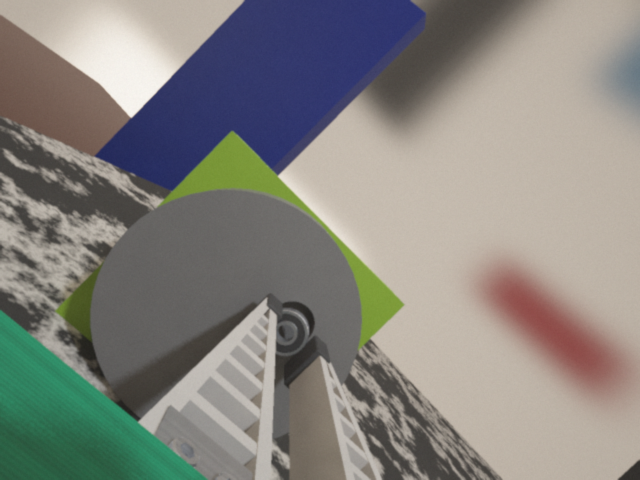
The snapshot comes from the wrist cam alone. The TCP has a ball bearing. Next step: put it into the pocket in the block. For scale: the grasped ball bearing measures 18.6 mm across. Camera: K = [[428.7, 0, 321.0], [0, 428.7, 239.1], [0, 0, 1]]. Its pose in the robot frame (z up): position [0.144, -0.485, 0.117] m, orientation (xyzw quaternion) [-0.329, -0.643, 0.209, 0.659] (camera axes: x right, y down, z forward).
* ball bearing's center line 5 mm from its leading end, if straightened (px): (286, 334)

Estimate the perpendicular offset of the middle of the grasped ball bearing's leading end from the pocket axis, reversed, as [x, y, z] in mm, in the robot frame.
[0.0, 0.3, 2.6]
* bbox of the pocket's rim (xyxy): [268, 301, 314, 345]

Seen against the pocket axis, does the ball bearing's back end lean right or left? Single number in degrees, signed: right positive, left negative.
-6

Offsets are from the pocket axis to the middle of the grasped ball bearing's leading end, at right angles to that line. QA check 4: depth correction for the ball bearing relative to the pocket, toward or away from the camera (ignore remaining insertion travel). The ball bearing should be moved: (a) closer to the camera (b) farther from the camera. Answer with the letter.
a

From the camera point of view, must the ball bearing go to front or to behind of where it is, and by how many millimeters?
To front, 2 mm
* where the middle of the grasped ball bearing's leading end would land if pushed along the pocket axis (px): (286, 327)

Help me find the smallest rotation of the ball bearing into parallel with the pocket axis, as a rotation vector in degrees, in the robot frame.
[0, 2, 11]

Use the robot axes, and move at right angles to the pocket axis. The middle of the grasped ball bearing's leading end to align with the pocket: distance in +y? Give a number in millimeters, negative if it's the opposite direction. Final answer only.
0

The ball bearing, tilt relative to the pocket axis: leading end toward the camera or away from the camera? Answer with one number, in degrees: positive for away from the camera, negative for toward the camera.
9

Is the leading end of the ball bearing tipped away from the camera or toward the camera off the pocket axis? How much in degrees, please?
away, 9°
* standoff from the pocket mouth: 4 mm
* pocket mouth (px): (291, 323)
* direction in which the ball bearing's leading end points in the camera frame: [0.02, 0.01, 1.00]
